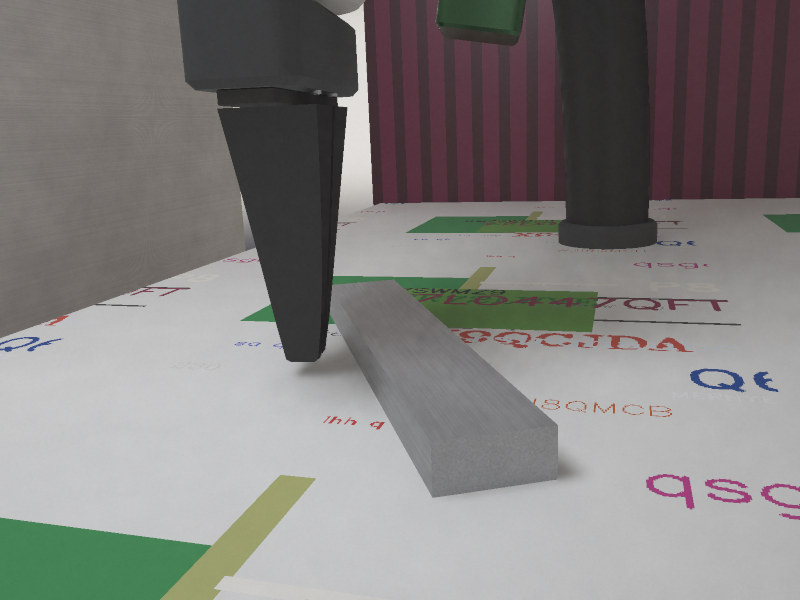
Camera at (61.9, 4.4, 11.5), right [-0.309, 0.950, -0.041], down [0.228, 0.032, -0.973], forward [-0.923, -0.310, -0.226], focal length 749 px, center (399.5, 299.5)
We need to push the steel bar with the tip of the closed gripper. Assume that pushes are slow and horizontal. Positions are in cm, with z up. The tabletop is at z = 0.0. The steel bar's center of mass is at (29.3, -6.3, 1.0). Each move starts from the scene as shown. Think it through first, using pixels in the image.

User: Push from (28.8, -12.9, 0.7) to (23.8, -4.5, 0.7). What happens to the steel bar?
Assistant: Center of mass: (406, 351)
Path: (286, 346) to (469, 327)
Looking along the push, its line passes 3.8 cm left of the center of mass.
Pushing on the left turns it clockwise.
Answer: It slides, and turns clockwise by about 30° (seen from above).

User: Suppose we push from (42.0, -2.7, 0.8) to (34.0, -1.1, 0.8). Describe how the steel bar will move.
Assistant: Center of mass: (406, 351)
Path: (393, 483) to (495, 397)
Looking along the push, its line passes 6.1 cm right of the center of mass.
Pushing on the right turns it counterclockwise.
Answer: It slides, and turns counterclockwise by about 20° (seen from above).

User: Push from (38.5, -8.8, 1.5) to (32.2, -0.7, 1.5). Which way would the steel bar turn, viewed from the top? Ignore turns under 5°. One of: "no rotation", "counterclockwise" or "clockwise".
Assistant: Center of mass: (406, 351)
Path: (268, 406) to (512, 367)
Looking along the push, its line passes 5.8 cm right of the center of mass.
Pushing on the right turns it counterclockwise.
Answer: counterclockwise
